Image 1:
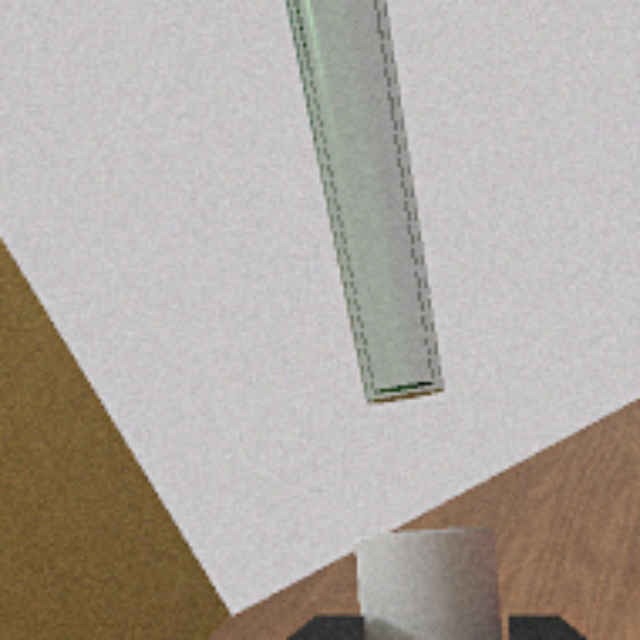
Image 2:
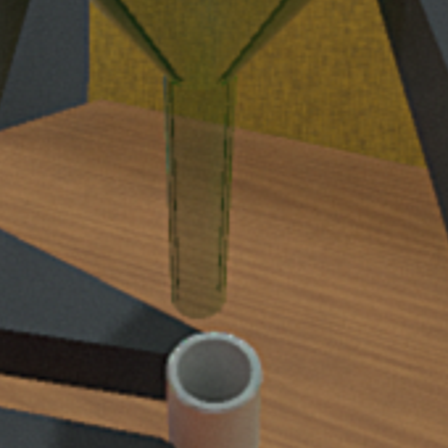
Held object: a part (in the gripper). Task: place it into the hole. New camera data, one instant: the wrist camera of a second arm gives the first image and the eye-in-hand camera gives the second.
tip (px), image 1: x=405, y=396
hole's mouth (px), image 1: x=424, y=532
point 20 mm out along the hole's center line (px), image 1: x=408, y=313
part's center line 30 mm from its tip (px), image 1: x=346, y=62
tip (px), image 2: x=198, y=298
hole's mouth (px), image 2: x=214, y=370
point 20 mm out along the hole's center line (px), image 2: x=215, y=268
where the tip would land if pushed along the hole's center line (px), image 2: x=198, y=358
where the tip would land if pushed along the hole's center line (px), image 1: x=415, y=531
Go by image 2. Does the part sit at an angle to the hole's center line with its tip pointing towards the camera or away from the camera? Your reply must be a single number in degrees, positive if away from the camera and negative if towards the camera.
-6.1
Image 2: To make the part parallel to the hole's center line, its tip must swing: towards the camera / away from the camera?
away
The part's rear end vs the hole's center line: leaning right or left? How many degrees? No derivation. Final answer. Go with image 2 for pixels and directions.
right, 0.2°
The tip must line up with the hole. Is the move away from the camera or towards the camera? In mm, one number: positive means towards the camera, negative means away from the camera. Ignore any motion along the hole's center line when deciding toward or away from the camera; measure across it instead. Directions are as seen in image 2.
1.7
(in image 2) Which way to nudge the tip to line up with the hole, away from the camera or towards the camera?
towards
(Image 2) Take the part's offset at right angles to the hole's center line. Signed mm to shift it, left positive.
-2.2 mm
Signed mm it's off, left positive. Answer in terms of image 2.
2.2 mm
